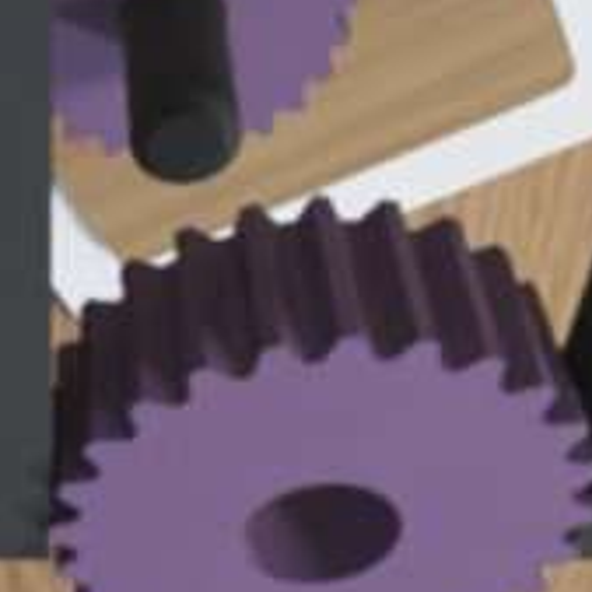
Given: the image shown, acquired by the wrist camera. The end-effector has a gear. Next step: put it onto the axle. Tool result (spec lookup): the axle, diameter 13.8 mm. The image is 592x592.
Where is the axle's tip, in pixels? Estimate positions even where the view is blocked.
x=186, y=149

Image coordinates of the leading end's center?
x=295, y=394

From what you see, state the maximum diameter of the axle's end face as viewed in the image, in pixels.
82

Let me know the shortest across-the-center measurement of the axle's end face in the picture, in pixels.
66

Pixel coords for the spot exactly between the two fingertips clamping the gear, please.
x=297, y=506

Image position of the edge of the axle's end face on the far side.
x=191, y=181

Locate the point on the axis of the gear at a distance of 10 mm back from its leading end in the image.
x=309, y=472

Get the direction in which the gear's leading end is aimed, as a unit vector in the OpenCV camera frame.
[-0.01, -0.75, 0.66]

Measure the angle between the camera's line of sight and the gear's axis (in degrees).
47

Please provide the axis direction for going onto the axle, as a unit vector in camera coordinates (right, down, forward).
[0.00, -0.76, 0.65]

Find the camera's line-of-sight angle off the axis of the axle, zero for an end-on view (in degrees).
37

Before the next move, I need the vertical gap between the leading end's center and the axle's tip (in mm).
44.6

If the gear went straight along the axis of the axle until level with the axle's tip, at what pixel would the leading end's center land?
x=253, y=120

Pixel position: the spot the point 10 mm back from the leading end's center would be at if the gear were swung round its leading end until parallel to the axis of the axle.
x=307, y=472

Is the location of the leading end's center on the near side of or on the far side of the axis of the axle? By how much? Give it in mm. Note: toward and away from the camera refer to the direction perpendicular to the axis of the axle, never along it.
2.6 mm to the near side

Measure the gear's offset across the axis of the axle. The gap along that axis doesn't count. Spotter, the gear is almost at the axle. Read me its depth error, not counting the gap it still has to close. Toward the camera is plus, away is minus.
+2.6 mm

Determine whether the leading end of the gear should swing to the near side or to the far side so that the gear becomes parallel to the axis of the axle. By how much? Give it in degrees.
0°
